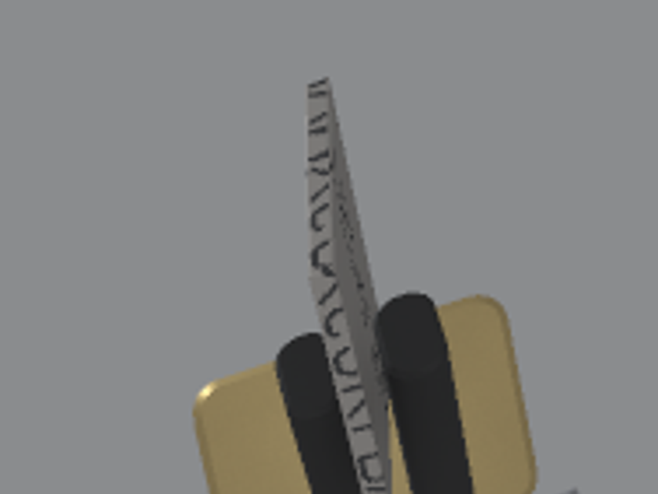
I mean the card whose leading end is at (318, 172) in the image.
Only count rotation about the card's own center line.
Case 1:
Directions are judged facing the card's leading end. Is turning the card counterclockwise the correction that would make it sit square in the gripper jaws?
Yes
